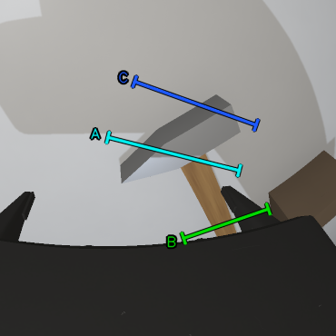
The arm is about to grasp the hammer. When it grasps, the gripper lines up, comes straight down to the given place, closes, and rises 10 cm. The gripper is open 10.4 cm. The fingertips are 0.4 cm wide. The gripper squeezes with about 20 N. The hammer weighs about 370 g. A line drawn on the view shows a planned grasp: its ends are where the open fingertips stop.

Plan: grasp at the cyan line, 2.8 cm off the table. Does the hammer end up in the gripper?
No
